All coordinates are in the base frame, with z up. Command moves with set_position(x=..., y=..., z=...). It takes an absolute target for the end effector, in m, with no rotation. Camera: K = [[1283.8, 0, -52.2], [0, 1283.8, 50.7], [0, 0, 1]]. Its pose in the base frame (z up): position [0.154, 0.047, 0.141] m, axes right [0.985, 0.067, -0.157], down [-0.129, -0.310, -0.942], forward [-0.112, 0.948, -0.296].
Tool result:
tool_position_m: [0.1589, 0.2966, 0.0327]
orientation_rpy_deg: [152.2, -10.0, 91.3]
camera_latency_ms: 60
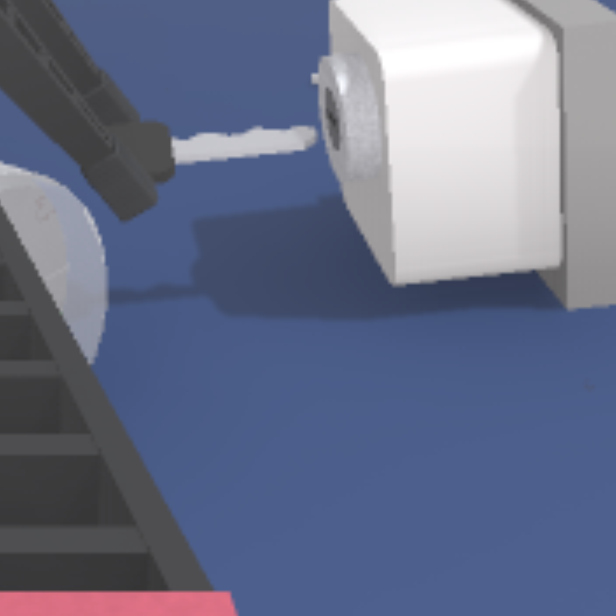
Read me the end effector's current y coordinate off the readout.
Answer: 0.2966

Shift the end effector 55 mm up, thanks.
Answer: set_position(x=0.1589, y=0.2966, z=0.0877)

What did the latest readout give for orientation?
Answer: [152.2, -10.0, 91.3]
